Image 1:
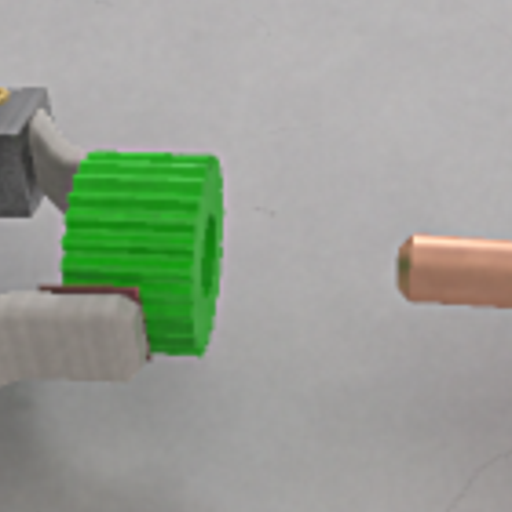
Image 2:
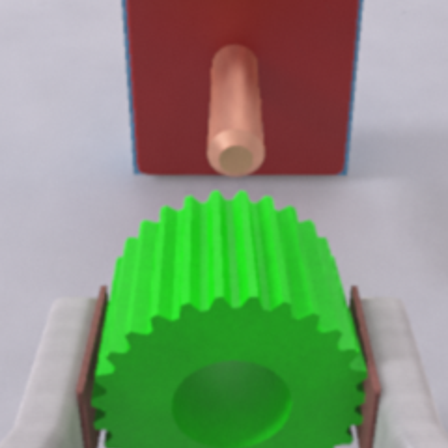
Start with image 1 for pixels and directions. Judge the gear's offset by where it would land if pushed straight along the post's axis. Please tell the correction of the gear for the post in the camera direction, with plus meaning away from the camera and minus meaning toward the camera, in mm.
-1.7 mm
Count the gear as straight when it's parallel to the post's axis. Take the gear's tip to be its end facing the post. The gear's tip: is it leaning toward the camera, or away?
away
